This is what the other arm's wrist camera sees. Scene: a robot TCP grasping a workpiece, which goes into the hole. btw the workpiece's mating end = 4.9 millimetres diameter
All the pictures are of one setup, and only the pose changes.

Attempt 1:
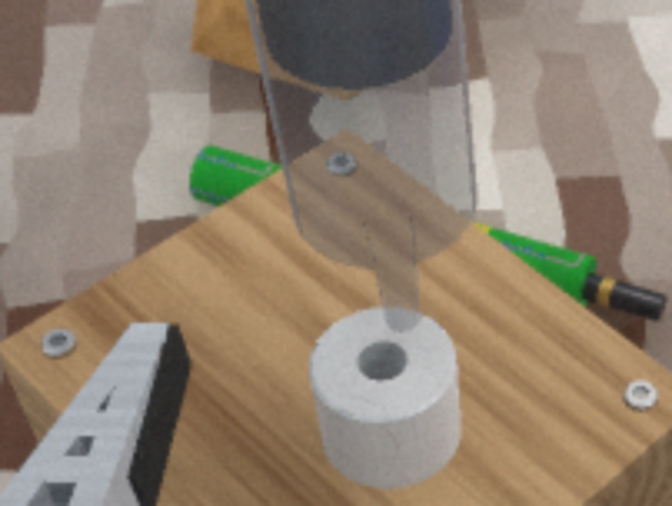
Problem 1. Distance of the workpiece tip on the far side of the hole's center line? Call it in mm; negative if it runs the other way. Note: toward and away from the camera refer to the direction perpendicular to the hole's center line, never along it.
3.2
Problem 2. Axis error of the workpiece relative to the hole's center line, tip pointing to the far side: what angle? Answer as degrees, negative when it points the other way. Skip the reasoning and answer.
-1
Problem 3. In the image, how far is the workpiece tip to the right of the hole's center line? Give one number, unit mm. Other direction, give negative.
2.8
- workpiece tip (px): [403, 318]
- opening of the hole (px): [382, 360]

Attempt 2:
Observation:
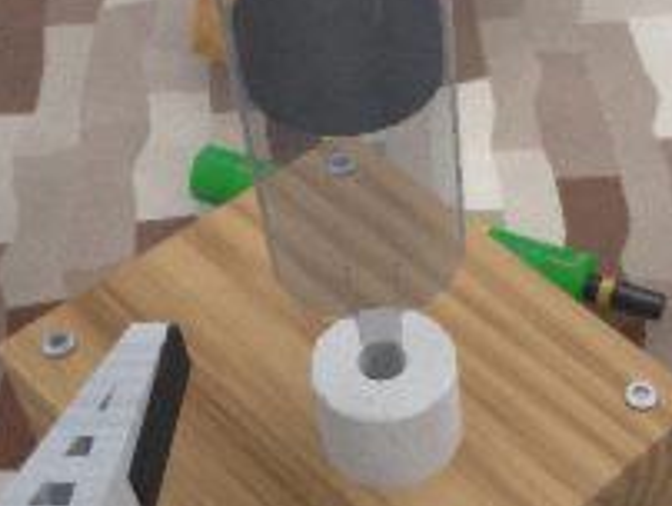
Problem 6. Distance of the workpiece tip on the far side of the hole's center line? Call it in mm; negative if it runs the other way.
-5.3
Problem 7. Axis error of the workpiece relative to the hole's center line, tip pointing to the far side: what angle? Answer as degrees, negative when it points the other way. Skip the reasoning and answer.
0
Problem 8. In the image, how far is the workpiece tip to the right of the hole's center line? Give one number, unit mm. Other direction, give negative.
0.2
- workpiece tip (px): [384, 364]
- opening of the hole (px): [382, 360]

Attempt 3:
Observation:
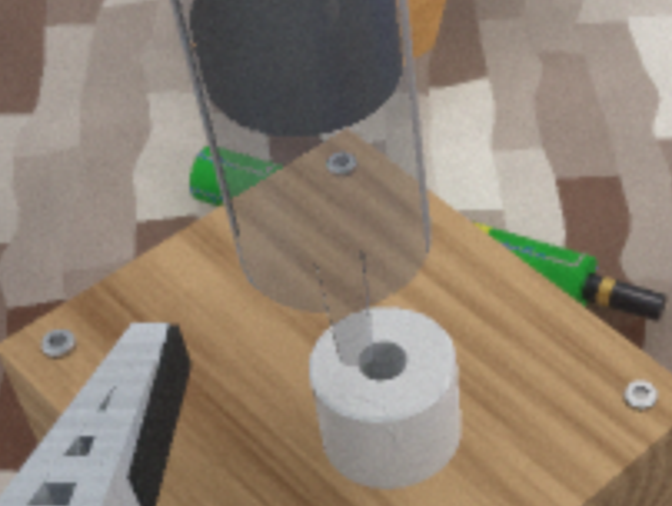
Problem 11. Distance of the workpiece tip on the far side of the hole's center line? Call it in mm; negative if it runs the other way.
-2.4
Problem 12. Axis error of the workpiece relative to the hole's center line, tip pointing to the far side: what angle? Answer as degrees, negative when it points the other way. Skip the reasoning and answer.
1
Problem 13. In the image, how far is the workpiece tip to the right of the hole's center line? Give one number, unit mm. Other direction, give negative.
-2.7
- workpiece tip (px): [356, 352]
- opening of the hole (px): [382, 360]

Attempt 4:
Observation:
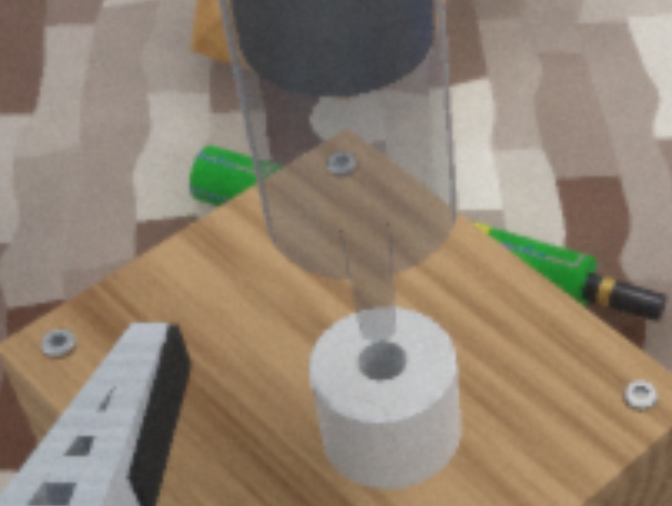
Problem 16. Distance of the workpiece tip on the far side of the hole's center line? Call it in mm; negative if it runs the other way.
-0.1
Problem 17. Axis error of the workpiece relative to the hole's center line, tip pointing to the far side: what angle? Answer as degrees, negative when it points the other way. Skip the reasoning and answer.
0
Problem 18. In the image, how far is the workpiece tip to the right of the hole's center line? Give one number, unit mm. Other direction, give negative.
0.0
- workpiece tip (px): [378, 328]
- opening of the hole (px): [382, 360]

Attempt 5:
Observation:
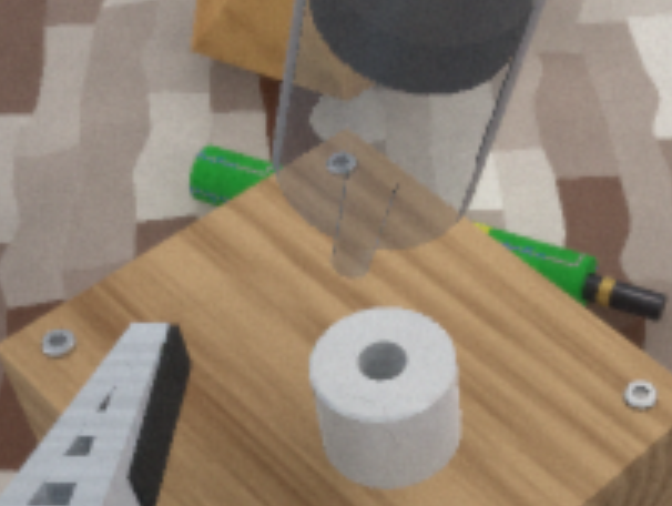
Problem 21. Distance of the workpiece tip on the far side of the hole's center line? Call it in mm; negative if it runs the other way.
0.0
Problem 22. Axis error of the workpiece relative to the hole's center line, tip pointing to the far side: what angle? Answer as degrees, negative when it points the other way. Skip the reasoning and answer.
14
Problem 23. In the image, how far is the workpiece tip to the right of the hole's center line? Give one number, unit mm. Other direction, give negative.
-1.8
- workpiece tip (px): [350, 261]
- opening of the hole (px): [382, 360]

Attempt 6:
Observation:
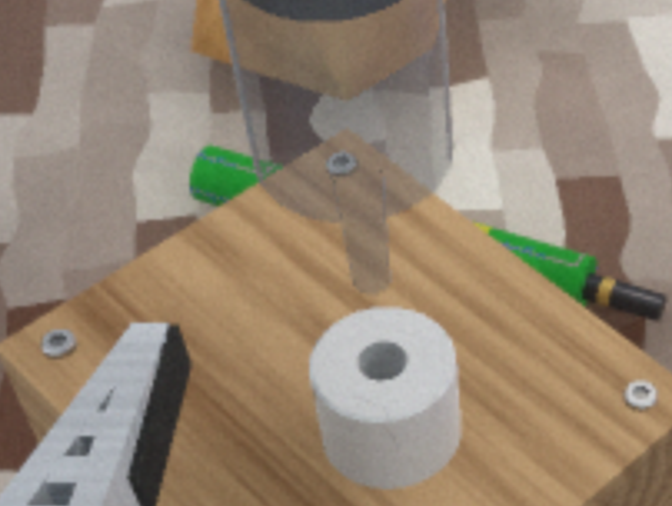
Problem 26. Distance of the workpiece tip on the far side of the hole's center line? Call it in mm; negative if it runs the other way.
0.0
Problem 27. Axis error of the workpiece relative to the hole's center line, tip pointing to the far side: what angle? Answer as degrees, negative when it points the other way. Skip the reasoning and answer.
0
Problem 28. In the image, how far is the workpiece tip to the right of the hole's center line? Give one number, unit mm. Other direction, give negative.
0.0
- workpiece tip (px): [371, 280]
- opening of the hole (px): [382, 360]

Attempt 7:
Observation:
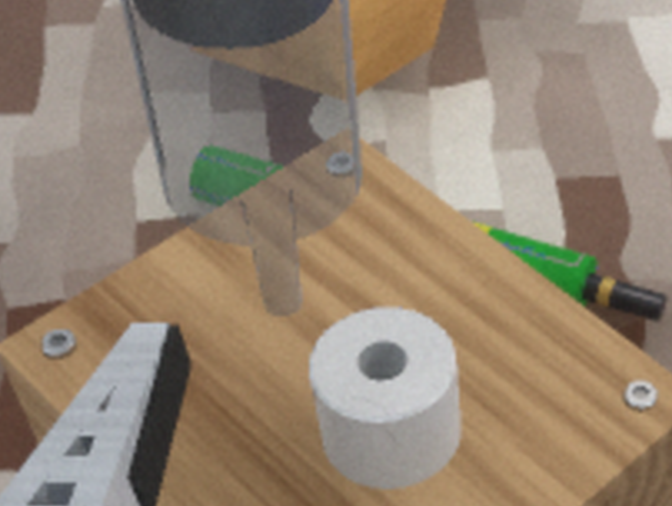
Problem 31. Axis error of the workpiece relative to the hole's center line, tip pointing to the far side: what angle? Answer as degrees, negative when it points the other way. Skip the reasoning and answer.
0
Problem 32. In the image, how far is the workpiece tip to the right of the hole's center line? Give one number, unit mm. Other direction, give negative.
-9.3
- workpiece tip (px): [282, 302]
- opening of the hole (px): [382, 360]
